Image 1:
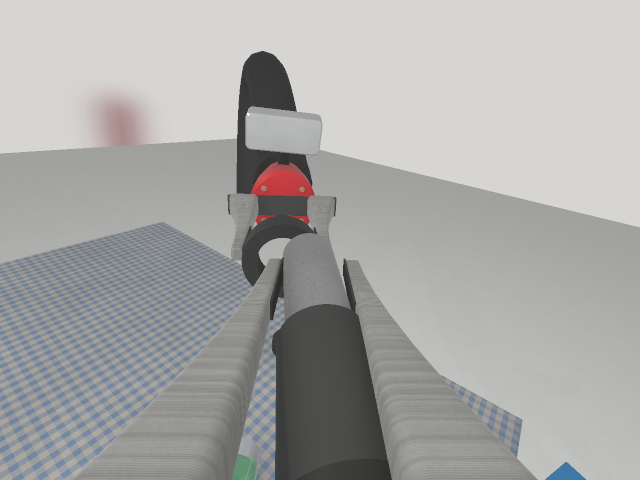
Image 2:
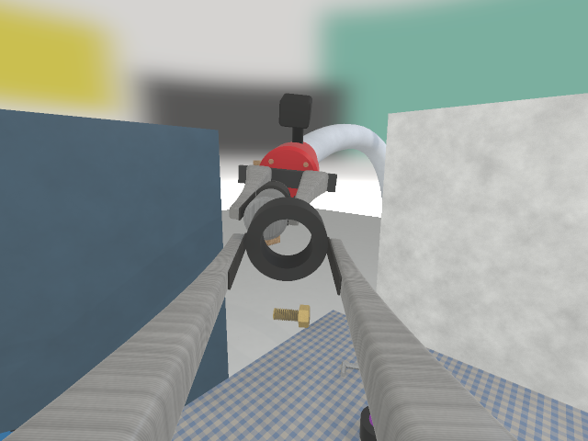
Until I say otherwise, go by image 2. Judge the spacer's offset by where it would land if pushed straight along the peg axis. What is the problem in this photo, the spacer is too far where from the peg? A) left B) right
B

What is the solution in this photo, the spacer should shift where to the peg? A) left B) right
A

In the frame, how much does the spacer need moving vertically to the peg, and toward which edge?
7.4 mm, toward the top edge

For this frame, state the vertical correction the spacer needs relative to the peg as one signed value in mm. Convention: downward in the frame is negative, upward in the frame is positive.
+7.4 mm

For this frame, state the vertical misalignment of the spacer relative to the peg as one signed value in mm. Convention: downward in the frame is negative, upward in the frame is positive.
-7.4 mm

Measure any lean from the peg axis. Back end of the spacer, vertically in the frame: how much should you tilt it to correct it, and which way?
7.5°, up

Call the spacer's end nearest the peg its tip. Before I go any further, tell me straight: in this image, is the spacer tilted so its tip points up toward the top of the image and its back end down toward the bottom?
Yes

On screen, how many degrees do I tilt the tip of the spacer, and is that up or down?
7.5°, down
